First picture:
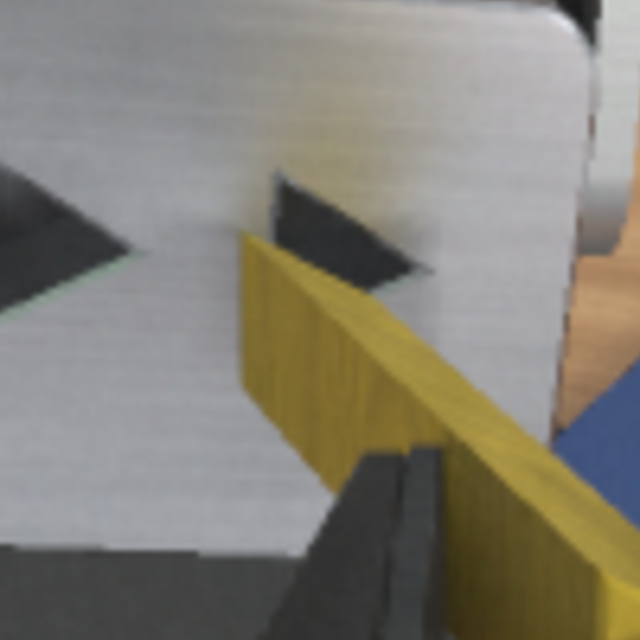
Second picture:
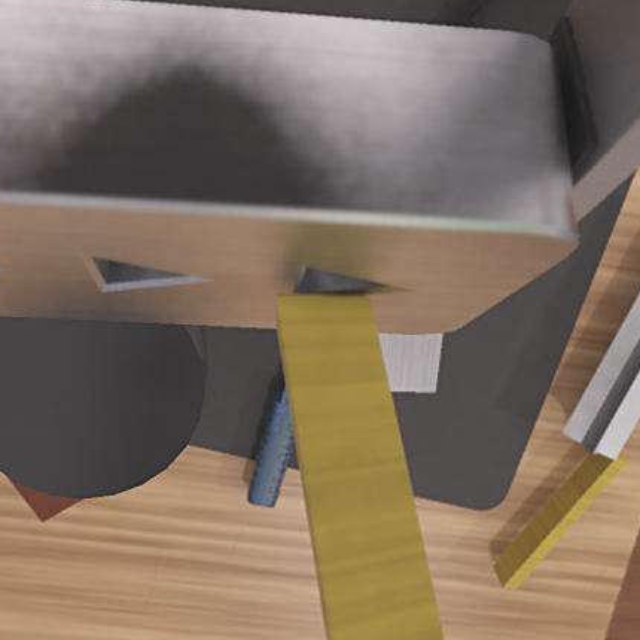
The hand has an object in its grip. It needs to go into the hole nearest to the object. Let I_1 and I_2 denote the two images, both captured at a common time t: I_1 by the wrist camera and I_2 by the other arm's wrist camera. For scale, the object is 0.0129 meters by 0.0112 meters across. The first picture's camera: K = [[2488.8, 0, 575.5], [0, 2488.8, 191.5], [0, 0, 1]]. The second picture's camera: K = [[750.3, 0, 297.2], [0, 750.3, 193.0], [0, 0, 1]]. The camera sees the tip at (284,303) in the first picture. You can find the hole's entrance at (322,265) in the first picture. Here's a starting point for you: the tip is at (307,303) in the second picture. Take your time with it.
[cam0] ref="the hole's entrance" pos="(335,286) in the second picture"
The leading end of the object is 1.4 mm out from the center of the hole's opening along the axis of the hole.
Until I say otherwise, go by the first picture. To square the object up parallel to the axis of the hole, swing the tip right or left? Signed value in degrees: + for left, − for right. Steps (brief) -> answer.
Tip at (284,303)
50 mm back along its center line: (500,518)
If it were straight, that would be at (346,571)
The difference has a component of 163.1 px right
At about 16.37 px/mm, that's 163.1 / 16.37 = 10.0 mm
Its rear end leans asin(10.0 / 50) = 12° that way, so its tip points left
=> -12
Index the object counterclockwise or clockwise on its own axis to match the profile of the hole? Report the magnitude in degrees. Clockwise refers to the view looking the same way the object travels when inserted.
clockwise, 4°
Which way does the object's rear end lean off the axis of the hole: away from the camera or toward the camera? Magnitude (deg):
0°
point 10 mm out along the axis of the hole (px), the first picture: (334,306)
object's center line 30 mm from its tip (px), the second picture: (358,589)
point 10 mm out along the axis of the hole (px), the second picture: (334,376)
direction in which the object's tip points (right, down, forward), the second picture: [-0.17, -0.90, 0.41]
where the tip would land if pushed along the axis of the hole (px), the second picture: (307,291)
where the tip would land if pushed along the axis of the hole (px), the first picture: (282,297)
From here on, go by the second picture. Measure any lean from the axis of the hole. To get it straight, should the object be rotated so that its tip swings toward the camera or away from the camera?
Toward the camera
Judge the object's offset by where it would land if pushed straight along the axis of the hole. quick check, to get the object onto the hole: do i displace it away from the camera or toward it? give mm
toward the camera, 2.5 mm
